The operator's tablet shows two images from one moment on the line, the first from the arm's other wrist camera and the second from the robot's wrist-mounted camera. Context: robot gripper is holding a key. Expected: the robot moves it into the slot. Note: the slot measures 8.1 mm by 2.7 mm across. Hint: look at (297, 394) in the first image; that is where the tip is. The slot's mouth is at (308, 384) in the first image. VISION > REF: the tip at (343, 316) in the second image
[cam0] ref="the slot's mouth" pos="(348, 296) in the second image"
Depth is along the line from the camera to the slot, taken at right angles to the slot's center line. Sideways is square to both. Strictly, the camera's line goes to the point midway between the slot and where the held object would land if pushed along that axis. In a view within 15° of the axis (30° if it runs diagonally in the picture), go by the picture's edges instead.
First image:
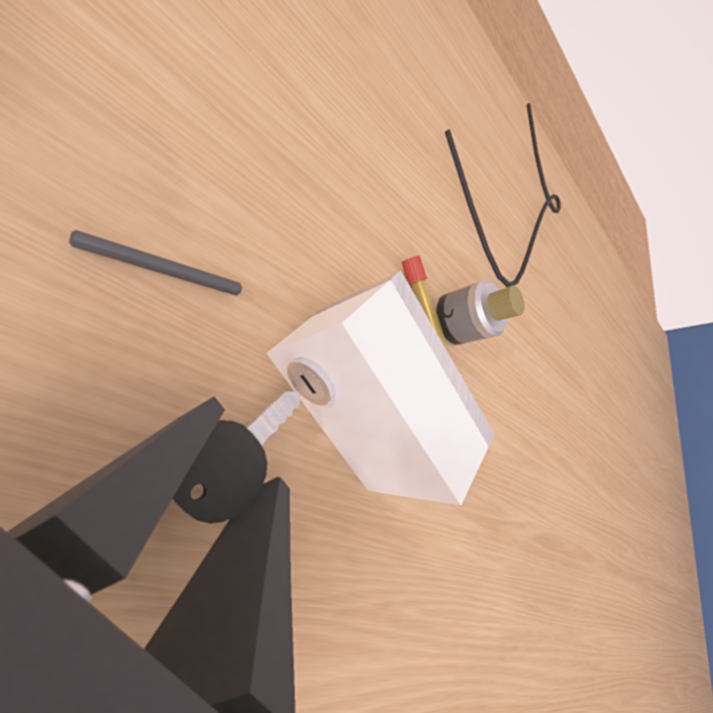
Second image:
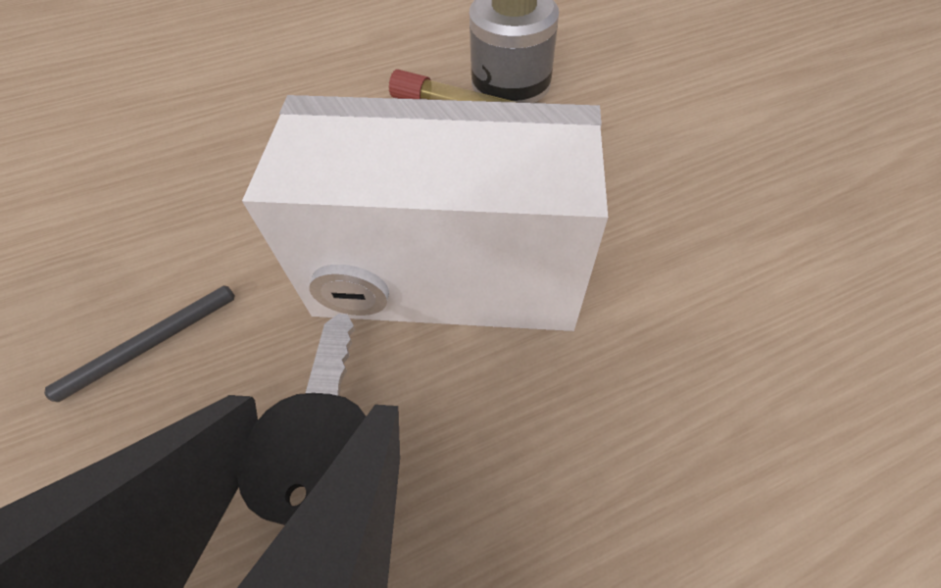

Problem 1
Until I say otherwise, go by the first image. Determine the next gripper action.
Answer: It's lined up and straight, so slide it straight in.
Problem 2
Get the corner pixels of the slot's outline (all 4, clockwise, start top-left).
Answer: (299, 375), (303, 374), (316, 393), (312, 393)
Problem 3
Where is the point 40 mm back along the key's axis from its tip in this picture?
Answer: (199, 489)
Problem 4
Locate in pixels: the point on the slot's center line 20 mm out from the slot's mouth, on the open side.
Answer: (267, 423)
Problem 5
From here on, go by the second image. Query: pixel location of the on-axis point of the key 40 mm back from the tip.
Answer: (298, 491)
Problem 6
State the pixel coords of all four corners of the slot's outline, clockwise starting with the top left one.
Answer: (330, 292), (363, 294), (365, 299), (333, 298)
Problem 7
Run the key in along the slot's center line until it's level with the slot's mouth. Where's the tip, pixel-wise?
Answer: (348, 296)
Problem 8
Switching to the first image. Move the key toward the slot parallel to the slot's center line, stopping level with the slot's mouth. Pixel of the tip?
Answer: (308, 384)
